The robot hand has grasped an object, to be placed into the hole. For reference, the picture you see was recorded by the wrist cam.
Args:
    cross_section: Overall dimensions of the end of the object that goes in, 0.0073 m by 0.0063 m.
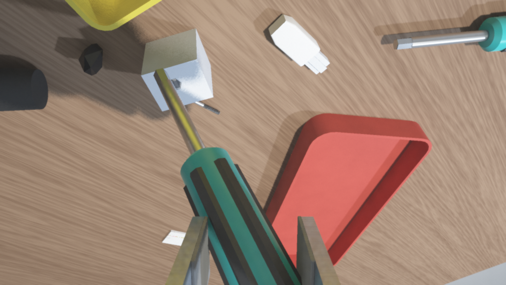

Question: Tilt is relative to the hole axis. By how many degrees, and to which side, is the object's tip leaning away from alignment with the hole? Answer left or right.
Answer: 20 degrees, left

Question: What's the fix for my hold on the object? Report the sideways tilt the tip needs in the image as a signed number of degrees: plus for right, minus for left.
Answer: 20°

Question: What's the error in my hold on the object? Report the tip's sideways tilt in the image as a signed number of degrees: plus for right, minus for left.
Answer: -20°

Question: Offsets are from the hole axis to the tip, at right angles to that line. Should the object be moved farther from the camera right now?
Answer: Yes

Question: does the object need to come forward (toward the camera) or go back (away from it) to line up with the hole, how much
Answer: back, 13 mm

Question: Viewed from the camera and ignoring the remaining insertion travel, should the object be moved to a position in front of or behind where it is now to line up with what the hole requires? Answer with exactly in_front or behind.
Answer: behind

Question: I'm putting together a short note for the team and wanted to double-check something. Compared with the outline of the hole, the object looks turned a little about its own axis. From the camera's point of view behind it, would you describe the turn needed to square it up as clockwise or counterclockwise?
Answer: Counterclockwise

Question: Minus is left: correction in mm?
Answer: 8 mm

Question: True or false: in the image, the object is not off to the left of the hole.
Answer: False

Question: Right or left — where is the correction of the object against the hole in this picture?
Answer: Right
